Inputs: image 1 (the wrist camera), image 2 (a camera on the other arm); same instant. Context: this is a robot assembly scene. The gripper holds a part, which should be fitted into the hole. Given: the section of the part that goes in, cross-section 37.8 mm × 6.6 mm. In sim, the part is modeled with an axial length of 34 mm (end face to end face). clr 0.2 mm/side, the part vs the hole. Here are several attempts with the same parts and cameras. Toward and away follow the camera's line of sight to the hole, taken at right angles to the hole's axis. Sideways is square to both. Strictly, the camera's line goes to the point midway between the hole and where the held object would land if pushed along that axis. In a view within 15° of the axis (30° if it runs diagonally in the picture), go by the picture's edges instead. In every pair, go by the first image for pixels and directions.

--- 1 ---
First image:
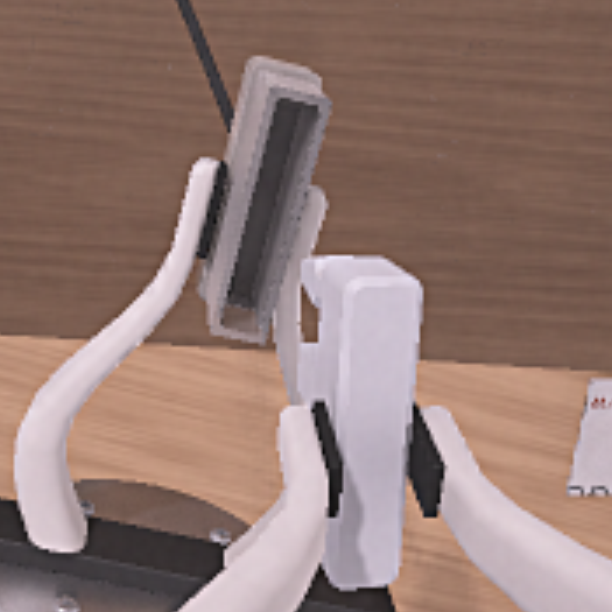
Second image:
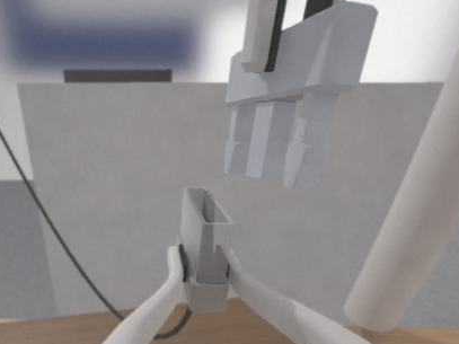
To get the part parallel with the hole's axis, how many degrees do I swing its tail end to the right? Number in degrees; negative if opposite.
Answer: -6
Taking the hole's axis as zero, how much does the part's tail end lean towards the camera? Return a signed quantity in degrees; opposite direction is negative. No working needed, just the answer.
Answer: 4
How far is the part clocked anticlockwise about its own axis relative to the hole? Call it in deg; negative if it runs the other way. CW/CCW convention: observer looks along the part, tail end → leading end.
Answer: 13
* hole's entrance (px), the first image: [267, 223]
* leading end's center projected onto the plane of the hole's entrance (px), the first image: [307, 336]

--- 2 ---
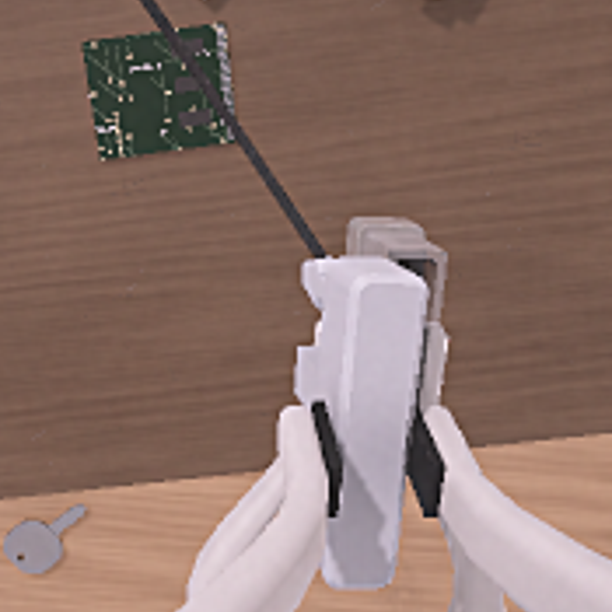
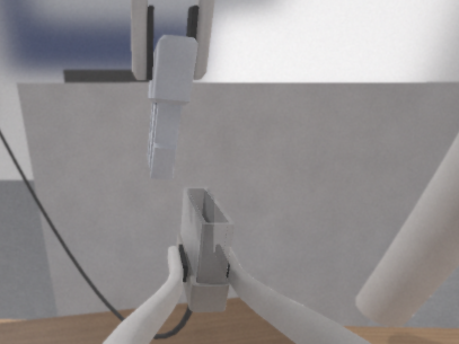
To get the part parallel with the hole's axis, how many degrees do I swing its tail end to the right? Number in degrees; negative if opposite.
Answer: -5
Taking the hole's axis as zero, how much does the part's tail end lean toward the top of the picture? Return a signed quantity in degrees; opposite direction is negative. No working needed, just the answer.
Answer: 0
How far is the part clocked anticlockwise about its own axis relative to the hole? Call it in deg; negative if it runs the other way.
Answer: 0
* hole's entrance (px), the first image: [404, 369]
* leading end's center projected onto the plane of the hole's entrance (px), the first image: [307, 349]

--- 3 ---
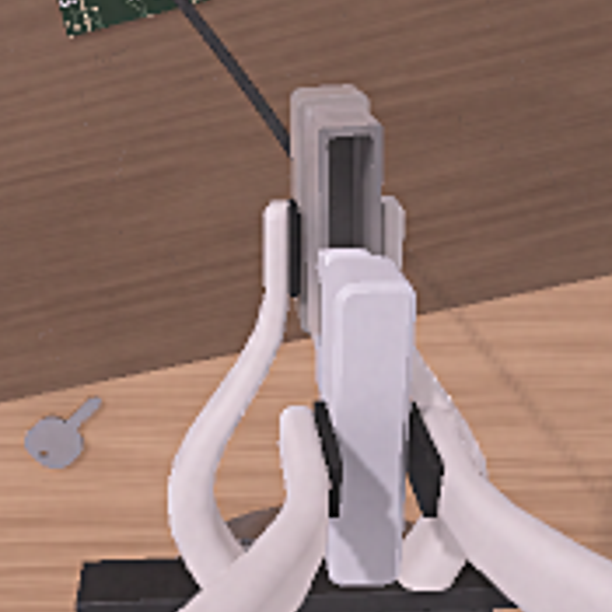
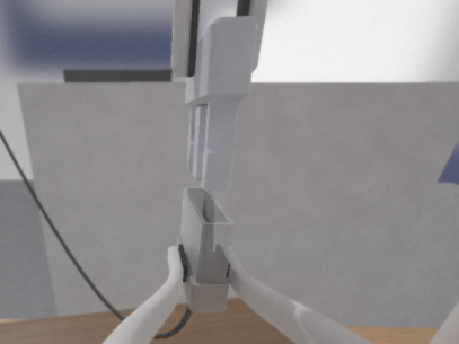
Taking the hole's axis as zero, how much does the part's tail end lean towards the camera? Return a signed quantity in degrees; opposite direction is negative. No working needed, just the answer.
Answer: 4
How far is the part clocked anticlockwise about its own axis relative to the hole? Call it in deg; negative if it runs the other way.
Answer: -2
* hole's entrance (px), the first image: [350, 256]
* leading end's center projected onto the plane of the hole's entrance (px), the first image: [327, 327]

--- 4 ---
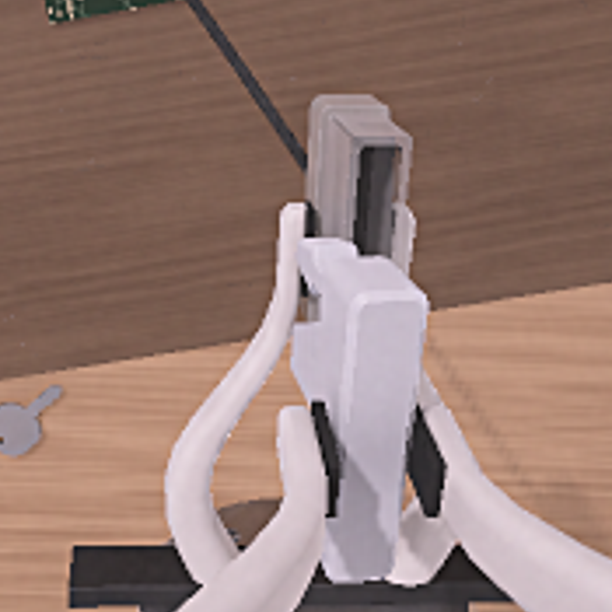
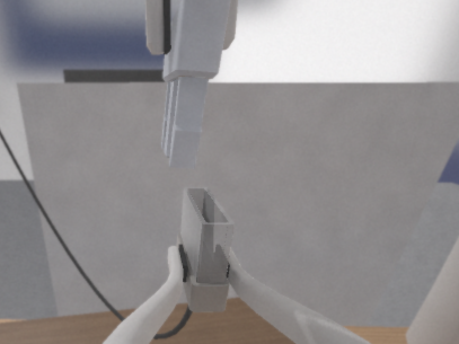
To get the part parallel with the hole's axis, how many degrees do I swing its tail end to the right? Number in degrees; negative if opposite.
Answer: -4
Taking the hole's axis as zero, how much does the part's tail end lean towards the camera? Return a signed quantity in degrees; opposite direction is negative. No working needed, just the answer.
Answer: -2
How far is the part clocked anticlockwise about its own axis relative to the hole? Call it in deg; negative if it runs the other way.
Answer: 0
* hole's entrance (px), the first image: [371, 260]
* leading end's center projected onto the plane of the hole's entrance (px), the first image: [295, 304]

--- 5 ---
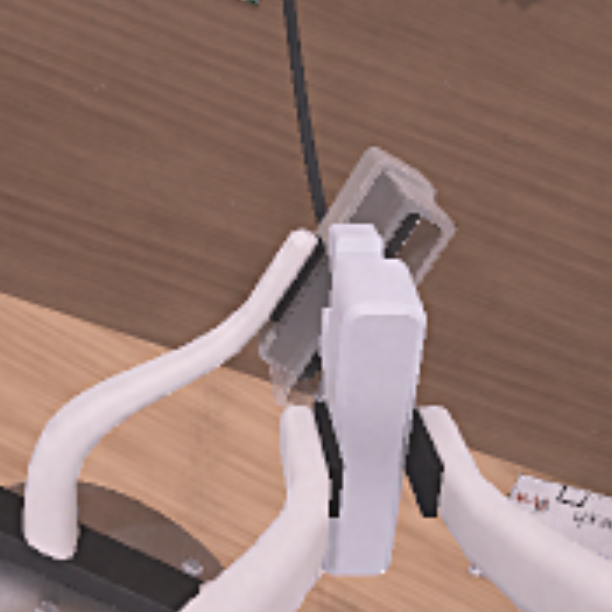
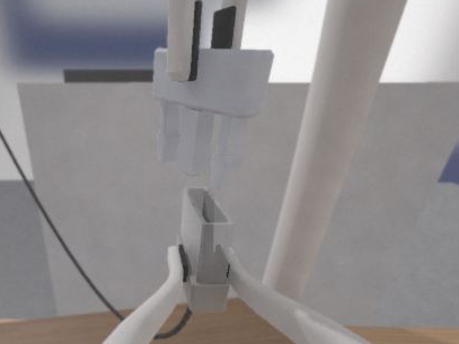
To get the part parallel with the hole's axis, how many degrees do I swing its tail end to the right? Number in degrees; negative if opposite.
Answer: 4
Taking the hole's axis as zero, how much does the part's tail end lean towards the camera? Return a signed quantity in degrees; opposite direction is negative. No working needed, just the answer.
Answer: -5
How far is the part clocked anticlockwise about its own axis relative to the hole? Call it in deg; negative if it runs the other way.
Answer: 29
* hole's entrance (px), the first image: [361, 318]
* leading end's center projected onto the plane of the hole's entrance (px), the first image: [333, 302]

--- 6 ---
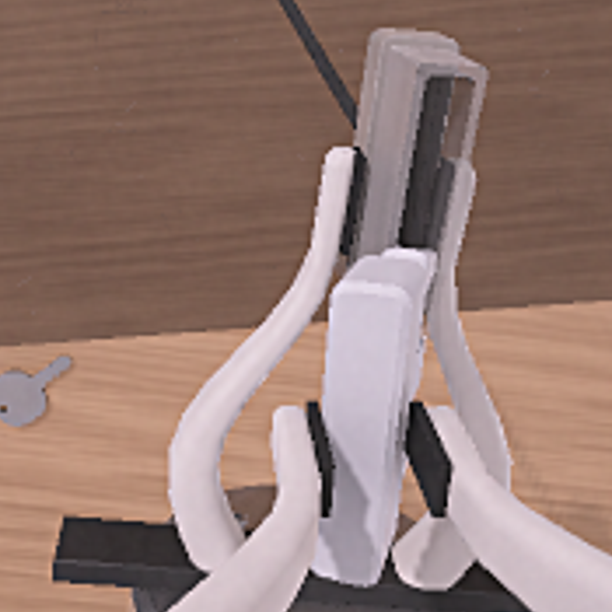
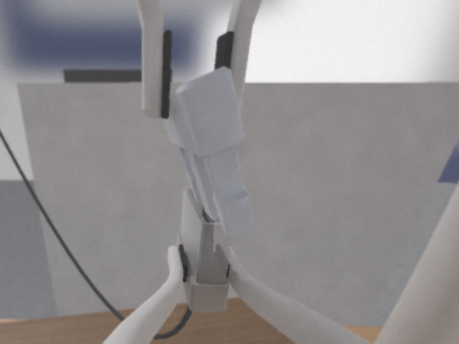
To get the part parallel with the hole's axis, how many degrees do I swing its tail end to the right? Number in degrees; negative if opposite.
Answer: 15
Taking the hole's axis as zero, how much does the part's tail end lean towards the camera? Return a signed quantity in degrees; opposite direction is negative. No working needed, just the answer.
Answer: 15
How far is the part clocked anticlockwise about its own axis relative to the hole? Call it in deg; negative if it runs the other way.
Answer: 4
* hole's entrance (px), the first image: [426, 211]
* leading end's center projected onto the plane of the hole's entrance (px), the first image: [397, 345]
